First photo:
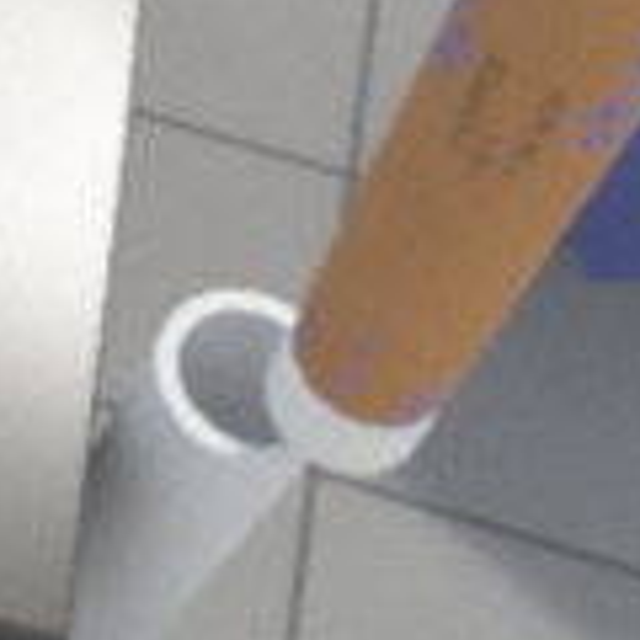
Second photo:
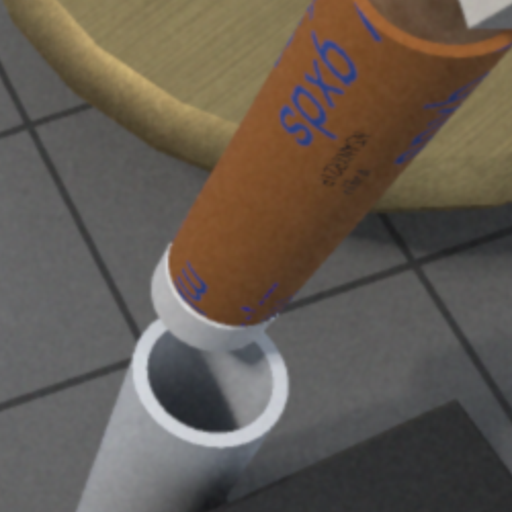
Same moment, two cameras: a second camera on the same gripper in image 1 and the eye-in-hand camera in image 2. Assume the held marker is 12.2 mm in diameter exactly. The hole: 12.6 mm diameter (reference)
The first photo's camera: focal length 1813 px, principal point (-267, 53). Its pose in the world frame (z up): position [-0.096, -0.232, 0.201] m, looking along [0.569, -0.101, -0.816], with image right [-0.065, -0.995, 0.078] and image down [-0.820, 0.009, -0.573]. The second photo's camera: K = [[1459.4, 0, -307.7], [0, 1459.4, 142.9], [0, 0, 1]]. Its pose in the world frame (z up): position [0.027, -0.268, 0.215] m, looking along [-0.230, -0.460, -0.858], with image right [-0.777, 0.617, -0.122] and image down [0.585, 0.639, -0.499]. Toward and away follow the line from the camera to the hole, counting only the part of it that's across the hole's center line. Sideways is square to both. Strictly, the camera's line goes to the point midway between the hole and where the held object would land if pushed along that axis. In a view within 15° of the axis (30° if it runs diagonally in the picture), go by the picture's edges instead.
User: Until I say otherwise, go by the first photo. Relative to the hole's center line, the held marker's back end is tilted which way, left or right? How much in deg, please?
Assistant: 4.7° left
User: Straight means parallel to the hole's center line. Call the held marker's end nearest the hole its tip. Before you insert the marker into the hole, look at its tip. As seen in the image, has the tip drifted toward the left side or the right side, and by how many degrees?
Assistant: The right side, 4.7 degrees
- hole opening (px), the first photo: (250, 375)
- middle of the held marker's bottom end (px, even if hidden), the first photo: (341, 406)
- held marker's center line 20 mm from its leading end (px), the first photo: (412, 284)
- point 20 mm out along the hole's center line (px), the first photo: (334, 259)
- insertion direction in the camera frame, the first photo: [-0.08, 0.57, 0.82]
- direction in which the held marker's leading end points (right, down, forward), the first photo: [0.02, 0.59, 0.81]
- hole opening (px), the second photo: (209, 374)
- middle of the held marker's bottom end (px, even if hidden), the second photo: (209, 298)
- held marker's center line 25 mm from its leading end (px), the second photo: (275, 205)
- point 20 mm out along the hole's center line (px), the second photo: (249, 296)
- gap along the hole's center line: 4.0 mm
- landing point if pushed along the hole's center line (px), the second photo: (202, 313)
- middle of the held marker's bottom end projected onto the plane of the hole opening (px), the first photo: (324, 426)
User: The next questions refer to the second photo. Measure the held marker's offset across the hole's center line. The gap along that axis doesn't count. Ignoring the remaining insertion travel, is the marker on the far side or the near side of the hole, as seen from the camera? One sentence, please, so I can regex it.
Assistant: It is on the far side.
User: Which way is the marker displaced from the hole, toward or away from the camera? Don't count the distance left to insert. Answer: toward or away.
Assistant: away
